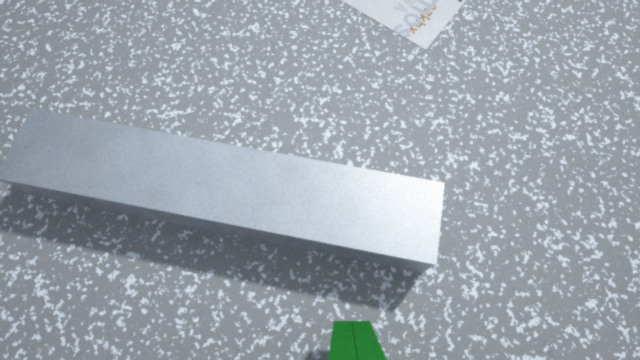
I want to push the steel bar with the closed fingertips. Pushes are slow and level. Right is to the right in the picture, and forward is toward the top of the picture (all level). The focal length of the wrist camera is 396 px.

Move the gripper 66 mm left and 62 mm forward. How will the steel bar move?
It slides along with almost no turn.

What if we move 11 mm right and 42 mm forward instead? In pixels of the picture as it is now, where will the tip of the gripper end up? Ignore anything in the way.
(376, 213)

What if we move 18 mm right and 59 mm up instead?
(459, 333)

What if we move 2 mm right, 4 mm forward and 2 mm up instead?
(357, 318)

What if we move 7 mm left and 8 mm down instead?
(329, 330)

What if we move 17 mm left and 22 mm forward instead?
(303, 266)
